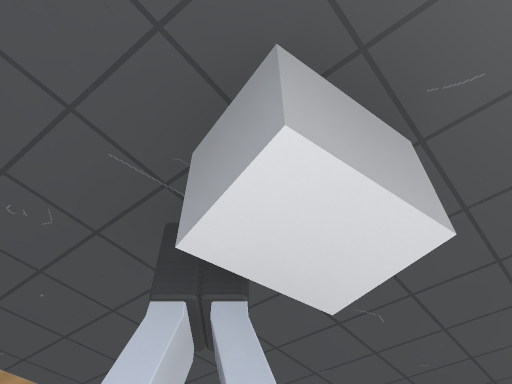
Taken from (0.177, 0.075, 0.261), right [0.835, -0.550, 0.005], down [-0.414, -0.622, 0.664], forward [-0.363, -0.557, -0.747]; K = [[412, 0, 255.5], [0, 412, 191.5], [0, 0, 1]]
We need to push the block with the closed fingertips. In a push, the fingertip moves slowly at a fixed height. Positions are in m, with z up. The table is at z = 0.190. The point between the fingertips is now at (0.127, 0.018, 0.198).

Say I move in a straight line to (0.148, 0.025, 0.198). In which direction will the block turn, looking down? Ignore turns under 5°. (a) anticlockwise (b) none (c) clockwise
b
